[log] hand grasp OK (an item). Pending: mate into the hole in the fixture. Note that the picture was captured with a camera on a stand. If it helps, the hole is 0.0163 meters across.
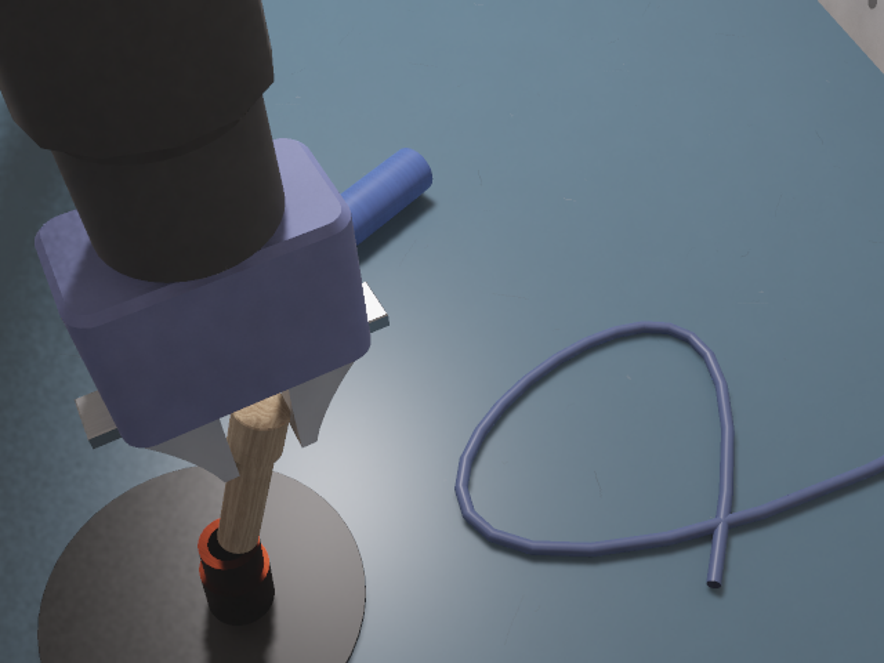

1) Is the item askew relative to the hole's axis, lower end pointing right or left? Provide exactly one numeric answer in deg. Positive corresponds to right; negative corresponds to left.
-13
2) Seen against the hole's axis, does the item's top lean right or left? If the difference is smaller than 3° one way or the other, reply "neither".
right
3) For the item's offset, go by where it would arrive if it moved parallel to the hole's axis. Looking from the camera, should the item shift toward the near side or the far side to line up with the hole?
Far side
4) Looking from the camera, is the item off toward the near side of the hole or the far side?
Near side
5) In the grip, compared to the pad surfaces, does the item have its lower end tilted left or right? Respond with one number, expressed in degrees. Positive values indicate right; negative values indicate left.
-18
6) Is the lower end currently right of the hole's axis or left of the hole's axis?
right
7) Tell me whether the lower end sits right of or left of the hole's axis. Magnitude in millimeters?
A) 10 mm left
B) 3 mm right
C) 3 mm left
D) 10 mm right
B
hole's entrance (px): (228, 542)
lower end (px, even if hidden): (237, 539)
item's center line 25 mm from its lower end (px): (244, 499)
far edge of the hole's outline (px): (224, 524)
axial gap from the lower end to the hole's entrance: 4 mm
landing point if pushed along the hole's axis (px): (238, 544)
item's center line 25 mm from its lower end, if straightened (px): (229, 503)
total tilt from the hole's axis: 13°
